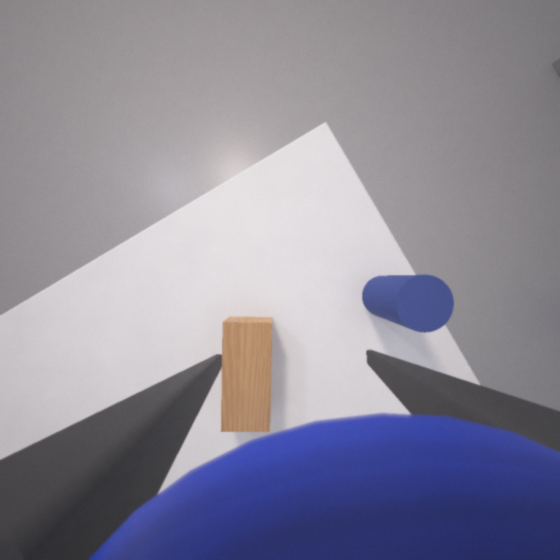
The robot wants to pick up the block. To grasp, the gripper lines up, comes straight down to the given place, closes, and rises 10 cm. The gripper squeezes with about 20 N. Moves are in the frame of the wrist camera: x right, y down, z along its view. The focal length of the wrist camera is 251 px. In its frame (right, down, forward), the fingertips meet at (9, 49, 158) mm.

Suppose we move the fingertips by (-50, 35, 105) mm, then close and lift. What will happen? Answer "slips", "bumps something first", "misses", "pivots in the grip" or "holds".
holds
